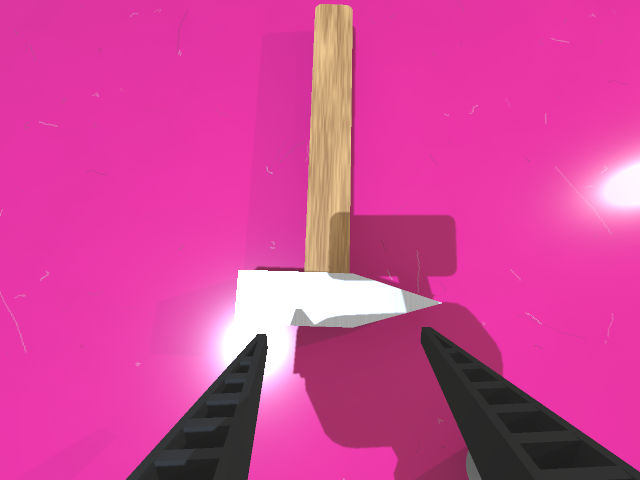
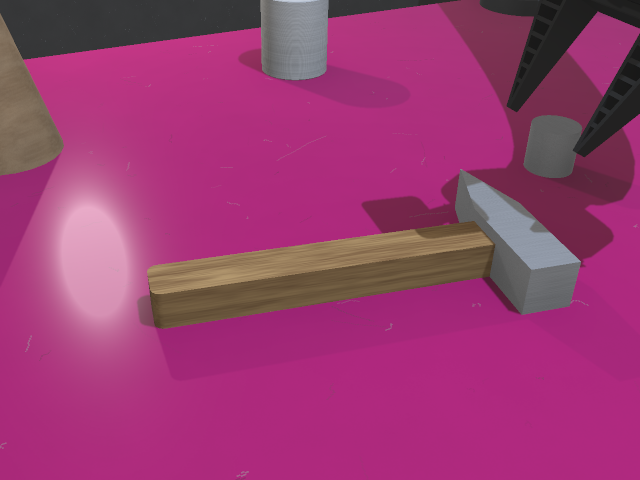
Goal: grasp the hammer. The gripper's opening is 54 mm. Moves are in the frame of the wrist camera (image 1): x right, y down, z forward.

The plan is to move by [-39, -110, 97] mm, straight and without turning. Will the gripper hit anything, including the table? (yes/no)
yes
